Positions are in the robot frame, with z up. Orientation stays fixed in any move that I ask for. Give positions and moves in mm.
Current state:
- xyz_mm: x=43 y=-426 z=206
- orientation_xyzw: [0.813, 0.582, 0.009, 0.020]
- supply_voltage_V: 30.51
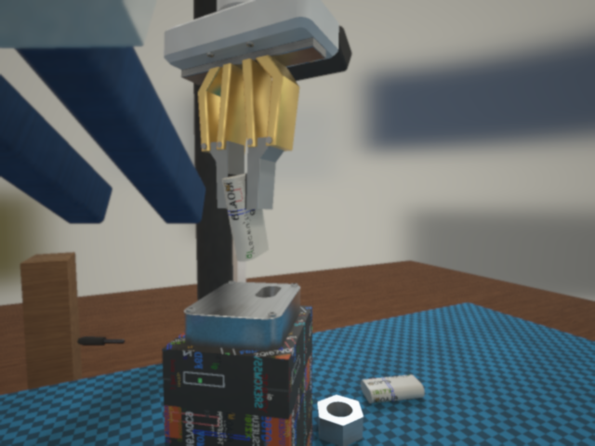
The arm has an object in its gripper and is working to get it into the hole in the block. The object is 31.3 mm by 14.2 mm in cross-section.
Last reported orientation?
[0.813, 0.582, 0.009, 0.020]

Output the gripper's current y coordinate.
-426

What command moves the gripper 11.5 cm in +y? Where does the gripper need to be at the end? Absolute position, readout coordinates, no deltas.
x=43 y=-311 z=206
